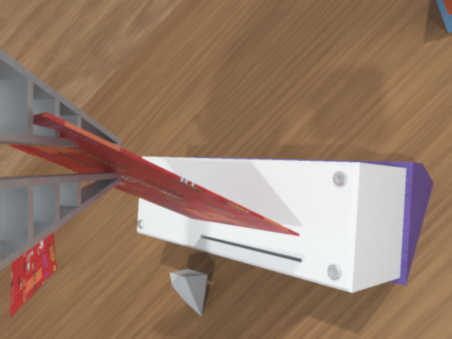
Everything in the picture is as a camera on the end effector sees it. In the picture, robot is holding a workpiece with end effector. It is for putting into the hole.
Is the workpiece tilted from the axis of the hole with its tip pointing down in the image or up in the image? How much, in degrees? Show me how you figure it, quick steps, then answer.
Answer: Tip at (239, 225)
50 mm back along its center line: (128, 177)
If it were straight, that would be at (116, 233)
The difference has a component of 54.2 px up in the image
At about 3.49 px/mm, that's 54.2 / 3.49 = 15.5 mm
Its rear end leans asin(15.5 / 50) = 18° that way, so its tip points down in the image
Answer: Down, 18°
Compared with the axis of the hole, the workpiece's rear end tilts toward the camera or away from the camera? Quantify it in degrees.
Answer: Toward, 4°
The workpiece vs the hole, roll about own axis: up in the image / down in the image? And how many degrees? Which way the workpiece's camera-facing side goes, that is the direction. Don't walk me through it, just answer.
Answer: Up, 1°
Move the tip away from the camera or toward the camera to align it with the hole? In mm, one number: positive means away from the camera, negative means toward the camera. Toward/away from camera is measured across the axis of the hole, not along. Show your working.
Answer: Tip at (239, 225), hole at (244, 246)
Gap along the axis ≈ 9.7 mm
Pushed straight in, it lands at (256, 224)
Its miss has a component of 14.2 px toward the camera
Scale that way ≈ 1.88 px/mm
Offset = 14.2 / 1.88 = 7.6 mm
Answer: 7.6
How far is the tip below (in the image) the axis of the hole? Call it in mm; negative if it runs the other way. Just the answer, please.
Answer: -8.2
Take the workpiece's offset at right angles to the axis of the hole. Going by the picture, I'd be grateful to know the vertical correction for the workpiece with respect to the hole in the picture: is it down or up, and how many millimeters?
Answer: Down, 8.2 mm
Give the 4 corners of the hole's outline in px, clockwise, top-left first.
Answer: (201, 235), (299, 258), (299, 262), (201, 238)
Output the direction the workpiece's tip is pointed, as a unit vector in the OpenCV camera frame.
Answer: [0.66, 0.36, 0.66]
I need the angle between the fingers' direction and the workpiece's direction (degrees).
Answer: 40°
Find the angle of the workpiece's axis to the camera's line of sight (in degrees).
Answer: 44°
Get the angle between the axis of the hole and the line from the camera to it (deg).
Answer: 44°
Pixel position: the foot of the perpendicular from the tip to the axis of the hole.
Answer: (227, 249)
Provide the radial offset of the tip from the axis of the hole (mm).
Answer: 11.1 mm
